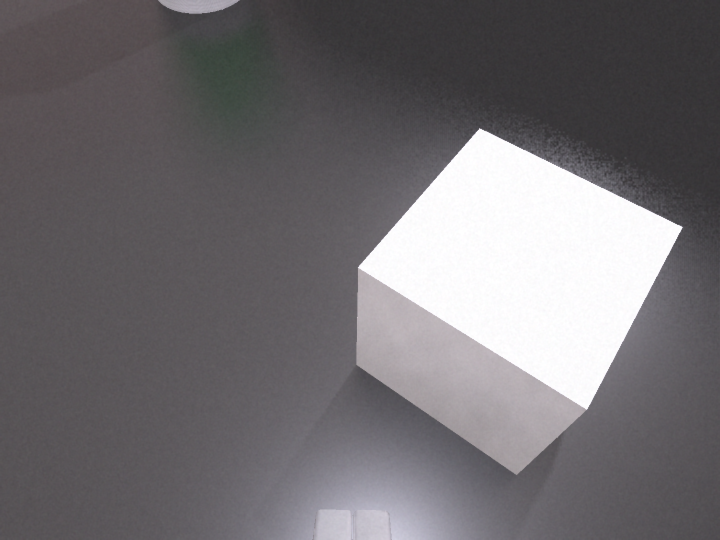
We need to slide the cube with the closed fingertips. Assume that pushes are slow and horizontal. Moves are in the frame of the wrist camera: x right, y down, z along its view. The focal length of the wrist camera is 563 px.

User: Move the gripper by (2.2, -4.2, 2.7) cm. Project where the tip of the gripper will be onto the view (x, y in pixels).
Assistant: (430, 344)

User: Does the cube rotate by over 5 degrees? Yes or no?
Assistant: Yes
